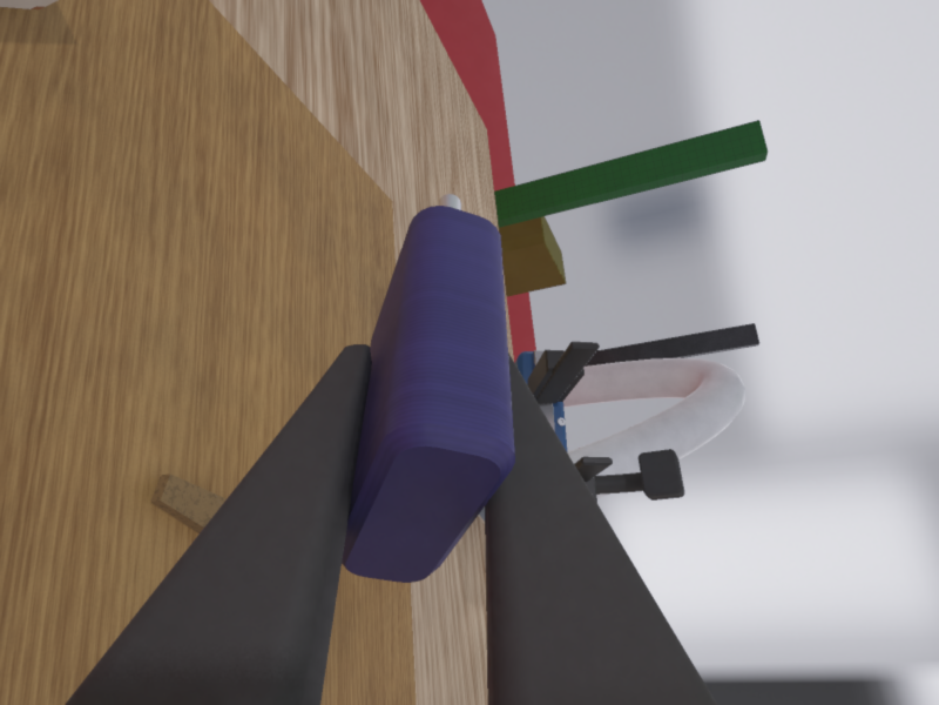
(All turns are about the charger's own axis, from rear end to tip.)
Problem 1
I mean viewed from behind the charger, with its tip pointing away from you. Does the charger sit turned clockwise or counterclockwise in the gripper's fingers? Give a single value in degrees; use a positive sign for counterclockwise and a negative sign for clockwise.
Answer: -18
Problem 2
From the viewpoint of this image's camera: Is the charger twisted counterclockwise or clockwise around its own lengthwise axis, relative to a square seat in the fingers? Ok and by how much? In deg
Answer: 18° clockwise
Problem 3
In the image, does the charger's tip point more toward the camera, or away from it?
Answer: Away
